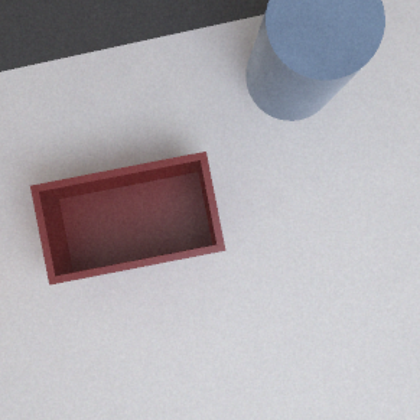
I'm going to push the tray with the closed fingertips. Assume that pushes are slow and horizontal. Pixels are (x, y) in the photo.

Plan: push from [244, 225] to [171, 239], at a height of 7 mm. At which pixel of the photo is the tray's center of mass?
[133, 220]

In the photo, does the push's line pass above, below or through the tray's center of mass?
Below it

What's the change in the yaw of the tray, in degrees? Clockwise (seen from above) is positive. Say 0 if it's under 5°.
13
